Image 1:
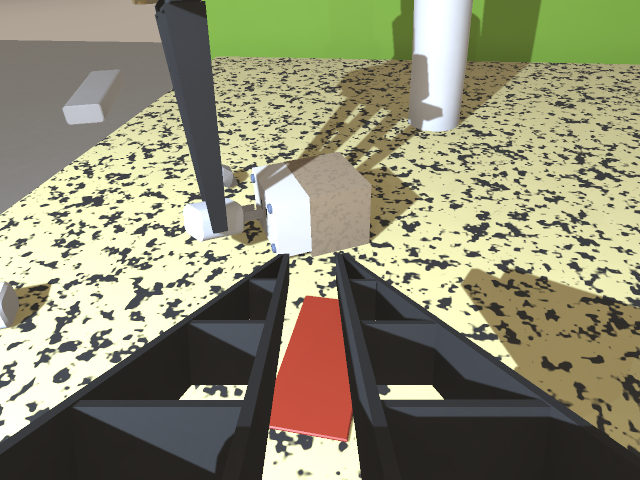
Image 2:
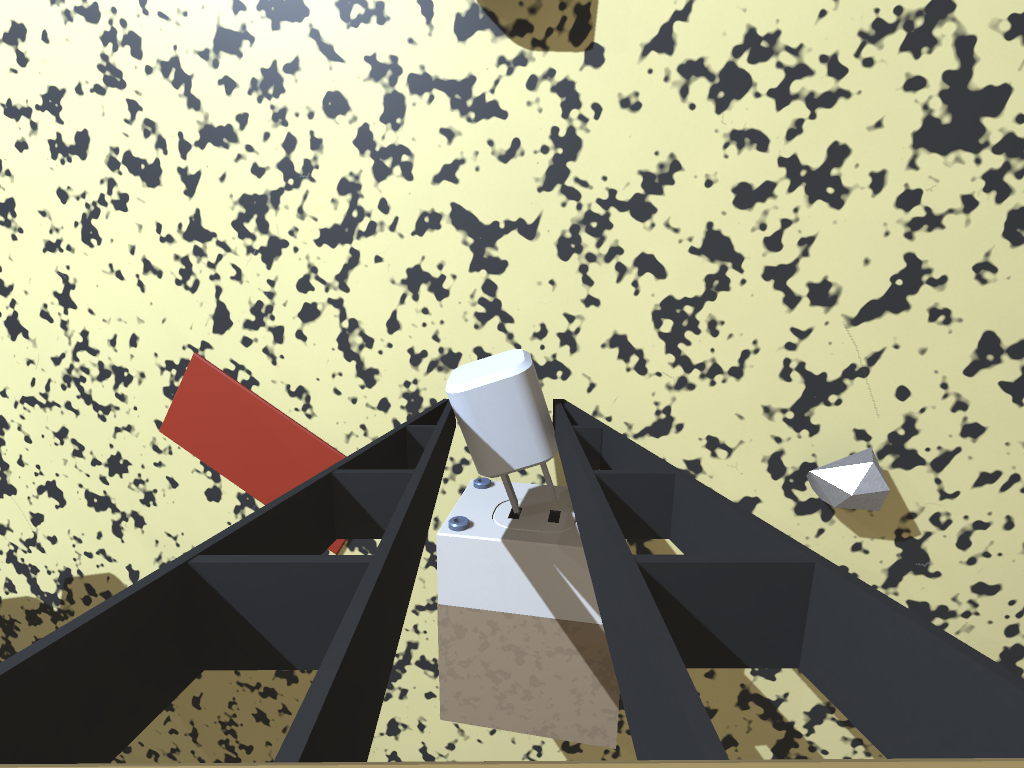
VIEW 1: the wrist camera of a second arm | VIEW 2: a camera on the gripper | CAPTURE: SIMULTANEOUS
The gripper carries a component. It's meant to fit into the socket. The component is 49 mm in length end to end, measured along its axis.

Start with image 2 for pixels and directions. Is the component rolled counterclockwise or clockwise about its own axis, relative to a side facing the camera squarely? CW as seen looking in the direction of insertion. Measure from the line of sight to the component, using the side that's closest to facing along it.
Clockwise
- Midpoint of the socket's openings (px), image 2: (534, 514)
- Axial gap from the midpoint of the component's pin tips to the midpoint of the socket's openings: 4 mm
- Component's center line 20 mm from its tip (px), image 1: (232, 215)
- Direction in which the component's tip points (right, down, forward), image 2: [0.30, 0.89, 0.34]
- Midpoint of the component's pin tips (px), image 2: (535, 502)

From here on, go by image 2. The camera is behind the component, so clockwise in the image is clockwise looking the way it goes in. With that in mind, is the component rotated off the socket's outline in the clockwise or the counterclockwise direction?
It's rotated off in the counterclockwise direction.

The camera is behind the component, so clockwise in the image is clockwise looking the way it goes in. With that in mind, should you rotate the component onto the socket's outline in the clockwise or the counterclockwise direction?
Rotate it in the clockwise direction.

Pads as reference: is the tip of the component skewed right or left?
Right
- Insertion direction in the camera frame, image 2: [-0.01, 0.97, 0.22]
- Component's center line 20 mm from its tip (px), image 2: (516, 450)

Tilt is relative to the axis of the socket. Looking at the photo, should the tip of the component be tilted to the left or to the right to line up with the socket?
To the left.
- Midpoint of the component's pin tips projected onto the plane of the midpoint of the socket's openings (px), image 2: (535, 513)
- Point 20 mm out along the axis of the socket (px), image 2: (535, 455)
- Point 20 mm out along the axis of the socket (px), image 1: (235, 214)

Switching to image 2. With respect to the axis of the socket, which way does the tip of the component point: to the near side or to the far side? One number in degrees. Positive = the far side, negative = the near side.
9

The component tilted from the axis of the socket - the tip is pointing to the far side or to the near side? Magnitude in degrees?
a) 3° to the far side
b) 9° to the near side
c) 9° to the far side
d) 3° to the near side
c
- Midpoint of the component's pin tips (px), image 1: (258, 210)
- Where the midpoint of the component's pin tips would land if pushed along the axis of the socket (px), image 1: (264, 209)
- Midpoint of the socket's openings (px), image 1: (264, 208)
